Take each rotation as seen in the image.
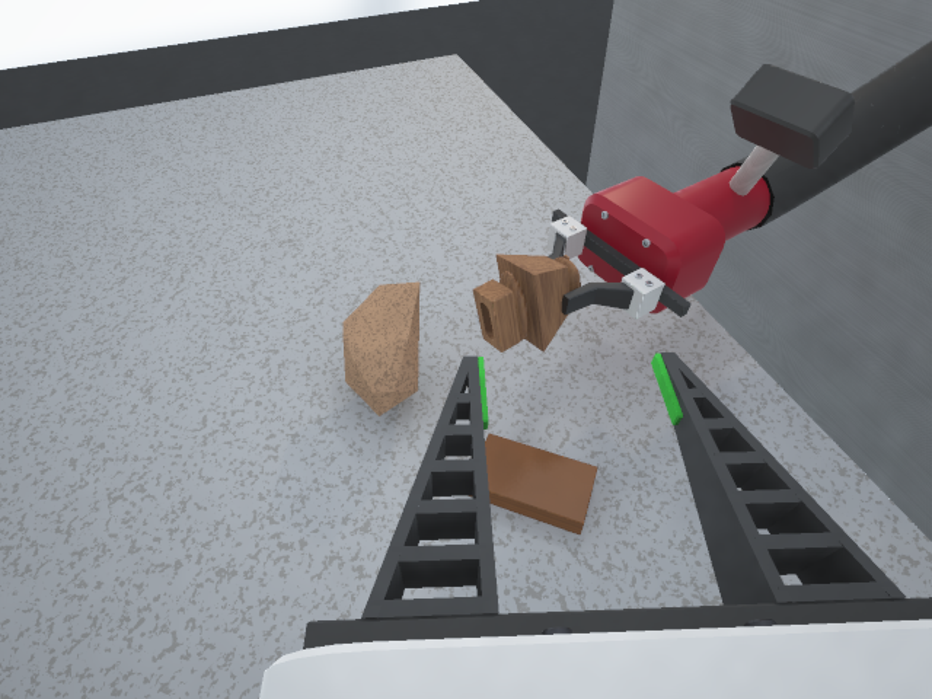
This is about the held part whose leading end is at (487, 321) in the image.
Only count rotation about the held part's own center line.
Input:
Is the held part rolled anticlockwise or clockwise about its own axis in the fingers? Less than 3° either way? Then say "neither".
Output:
anticlockwise

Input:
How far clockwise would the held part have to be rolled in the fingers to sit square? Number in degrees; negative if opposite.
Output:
14
